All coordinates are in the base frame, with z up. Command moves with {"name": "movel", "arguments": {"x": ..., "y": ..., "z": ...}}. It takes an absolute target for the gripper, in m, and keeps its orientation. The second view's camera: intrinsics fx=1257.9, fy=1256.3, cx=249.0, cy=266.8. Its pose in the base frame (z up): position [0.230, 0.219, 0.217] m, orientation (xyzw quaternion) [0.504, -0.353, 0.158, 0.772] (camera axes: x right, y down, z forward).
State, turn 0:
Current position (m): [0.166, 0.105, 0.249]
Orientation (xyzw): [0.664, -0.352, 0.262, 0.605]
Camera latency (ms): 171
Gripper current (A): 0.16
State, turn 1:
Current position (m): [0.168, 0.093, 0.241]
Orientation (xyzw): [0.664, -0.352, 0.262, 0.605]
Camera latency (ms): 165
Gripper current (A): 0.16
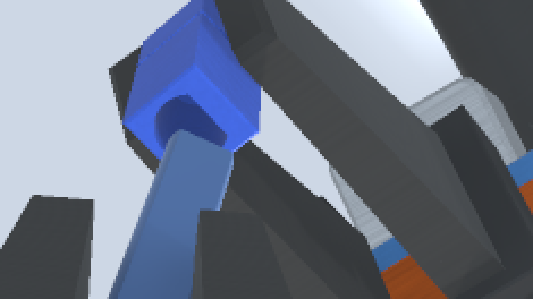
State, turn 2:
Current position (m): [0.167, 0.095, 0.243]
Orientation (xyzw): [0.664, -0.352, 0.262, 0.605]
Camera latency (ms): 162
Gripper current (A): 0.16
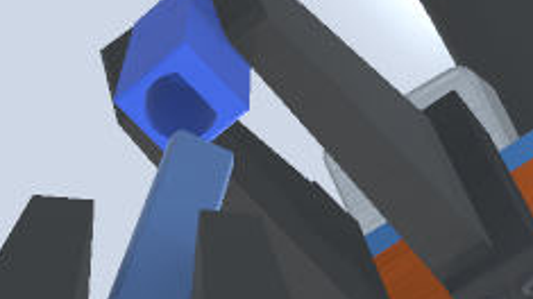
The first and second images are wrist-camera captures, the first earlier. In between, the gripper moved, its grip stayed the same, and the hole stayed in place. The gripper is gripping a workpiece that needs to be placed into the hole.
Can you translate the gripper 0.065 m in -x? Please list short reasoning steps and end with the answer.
Now at [0.167, 0.095, 0.243]
Move by [-0.065, 0.000, 0.000]
x: 0.167 - 0.065 = 0.102
y: 0.095 + 0.000 = 0.095
z: 0.243 + 0.000 = 0.243
Final answer: {"name": "movel", "arguments": {"x": 0.102, "y": 0.095, "z": 0.243}}
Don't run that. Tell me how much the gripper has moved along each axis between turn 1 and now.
[-0.001, 0.002, 0.002]
